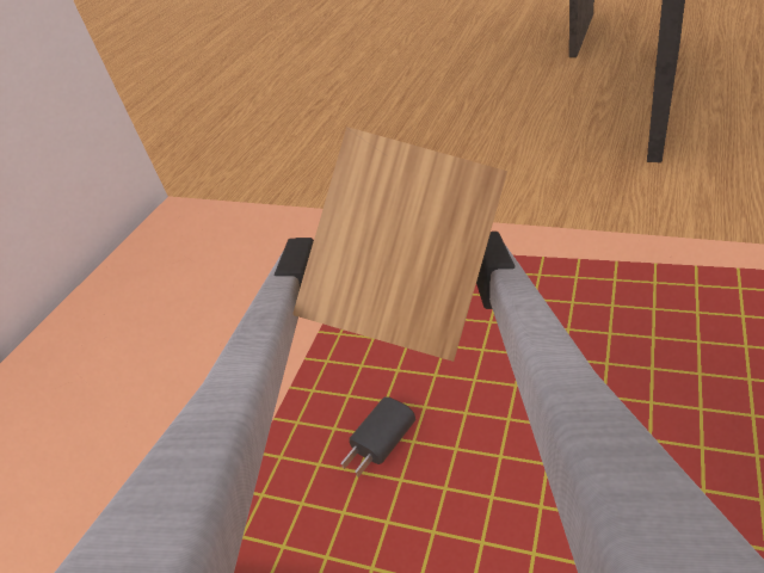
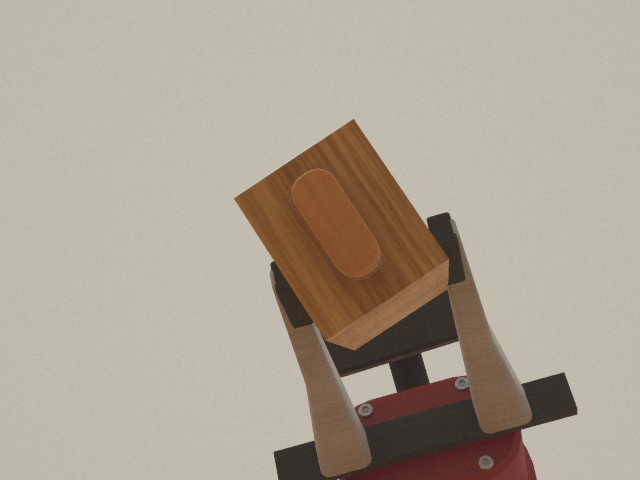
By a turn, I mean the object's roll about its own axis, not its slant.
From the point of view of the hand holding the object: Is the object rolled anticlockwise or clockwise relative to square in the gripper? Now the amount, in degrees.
18° clockwise
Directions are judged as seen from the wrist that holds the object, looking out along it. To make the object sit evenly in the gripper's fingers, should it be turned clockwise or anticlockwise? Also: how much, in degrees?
18° anticlockwise
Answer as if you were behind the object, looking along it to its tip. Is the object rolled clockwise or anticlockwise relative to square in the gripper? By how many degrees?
18° clockwise
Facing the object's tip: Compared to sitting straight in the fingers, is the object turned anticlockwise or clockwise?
anticlockwise
